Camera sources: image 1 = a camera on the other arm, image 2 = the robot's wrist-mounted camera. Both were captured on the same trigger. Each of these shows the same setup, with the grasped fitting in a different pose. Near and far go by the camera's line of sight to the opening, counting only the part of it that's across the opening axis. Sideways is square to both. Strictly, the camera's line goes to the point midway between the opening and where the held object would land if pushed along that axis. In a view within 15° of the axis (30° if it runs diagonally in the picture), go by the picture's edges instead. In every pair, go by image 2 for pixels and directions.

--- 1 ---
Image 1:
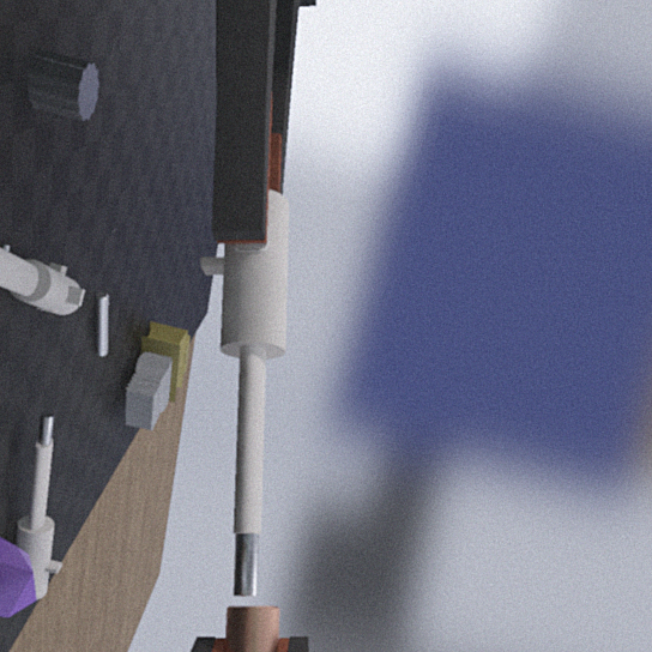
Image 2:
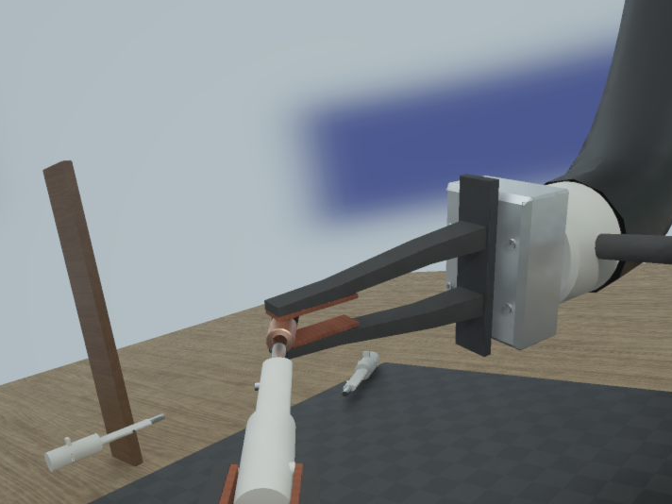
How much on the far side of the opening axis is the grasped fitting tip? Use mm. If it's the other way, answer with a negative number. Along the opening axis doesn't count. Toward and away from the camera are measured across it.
1.8
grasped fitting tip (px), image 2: x=279, y=348
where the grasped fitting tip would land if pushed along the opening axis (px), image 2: x=279, y=346

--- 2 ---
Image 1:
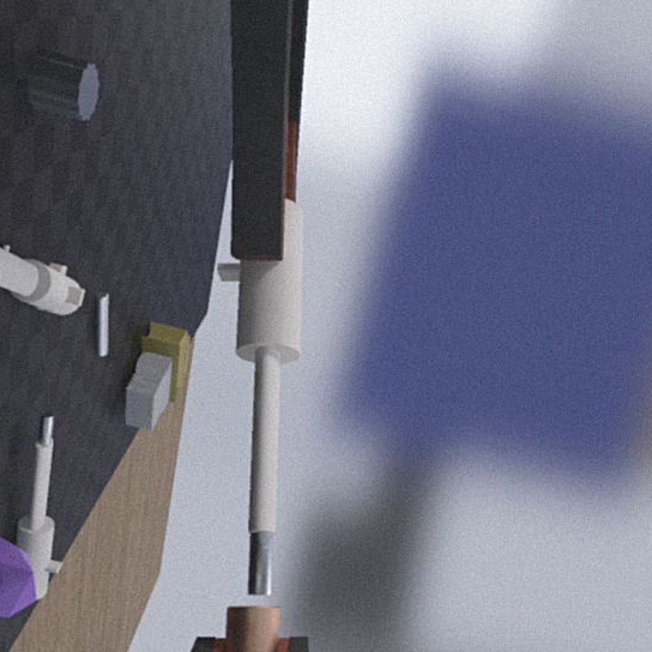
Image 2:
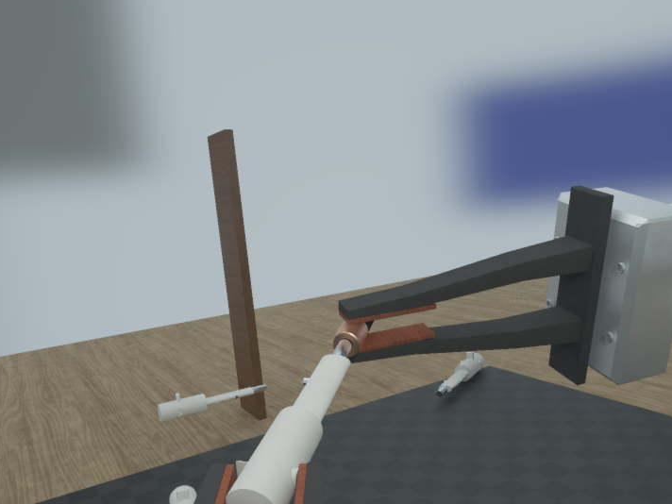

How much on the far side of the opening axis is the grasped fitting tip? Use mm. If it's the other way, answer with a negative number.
-1.3
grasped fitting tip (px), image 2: x=345, y=345
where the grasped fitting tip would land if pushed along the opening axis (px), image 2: x=346, y=342

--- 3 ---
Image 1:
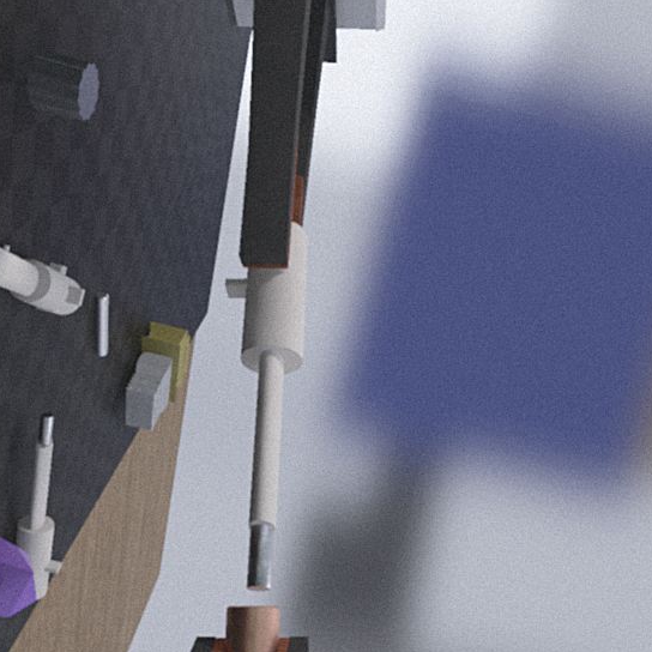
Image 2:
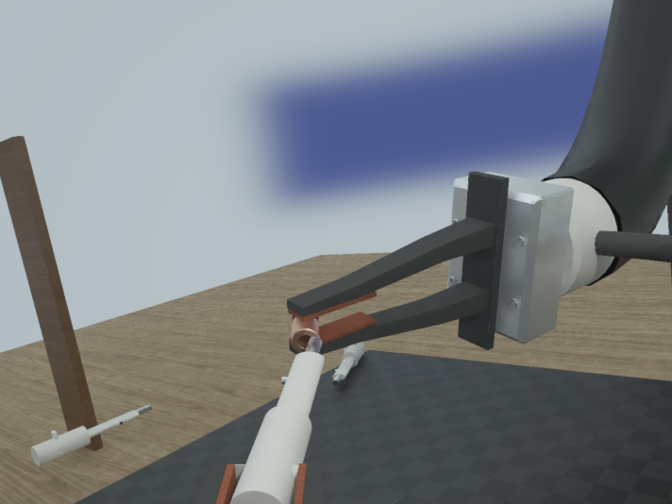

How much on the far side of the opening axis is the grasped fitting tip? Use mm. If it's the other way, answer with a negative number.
-1.6
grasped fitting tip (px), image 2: x=315, y=341
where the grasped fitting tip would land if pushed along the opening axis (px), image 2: x=315, y=337

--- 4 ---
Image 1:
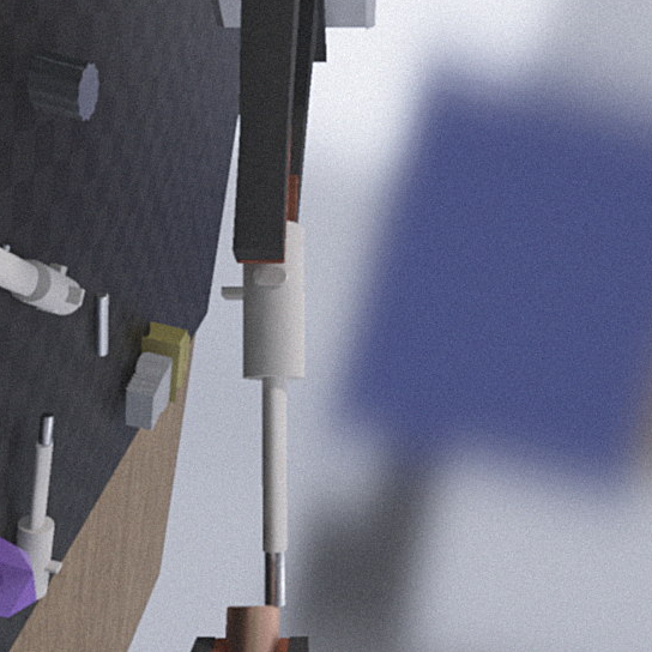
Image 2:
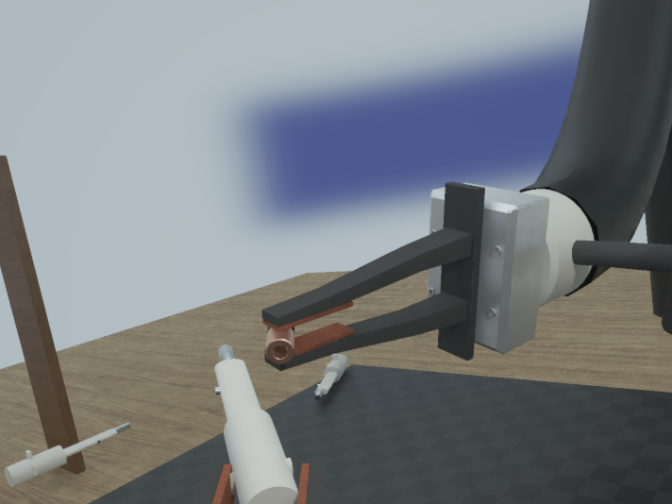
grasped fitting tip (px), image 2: x=225, y=350
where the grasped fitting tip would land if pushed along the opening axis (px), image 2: x=225, y=349

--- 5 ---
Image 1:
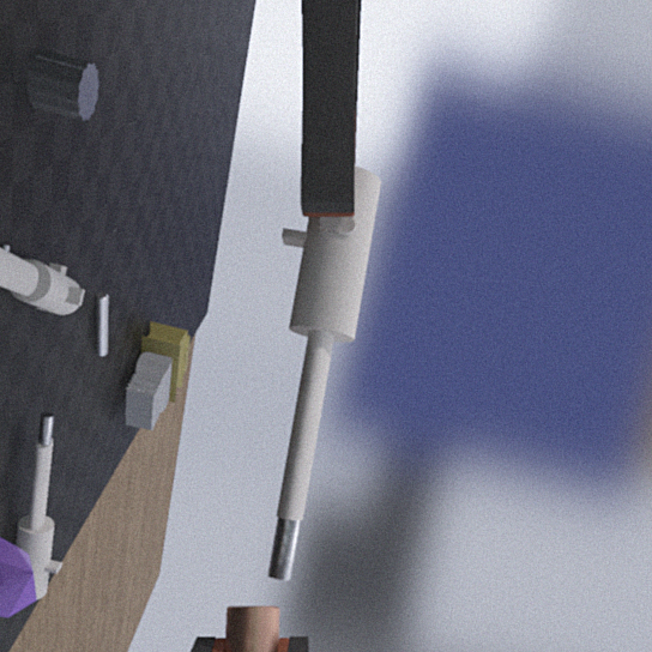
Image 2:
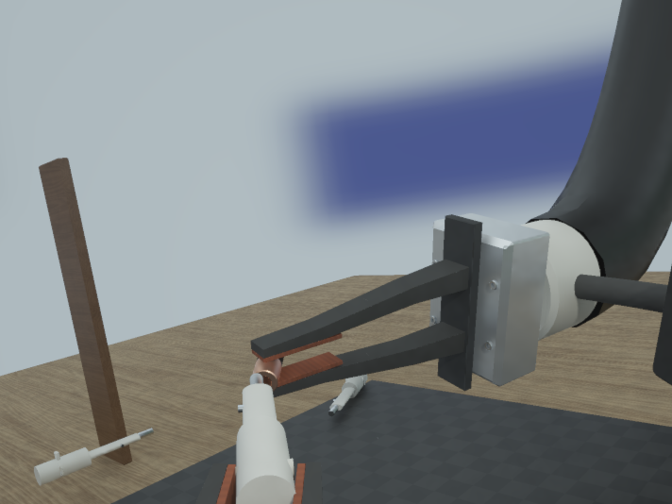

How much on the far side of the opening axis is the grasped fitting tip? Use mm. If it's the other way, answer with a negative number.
-4.3
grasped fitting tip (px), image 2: x=256, y=379
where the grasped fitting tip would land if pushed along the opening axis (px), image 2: x=258, y=371
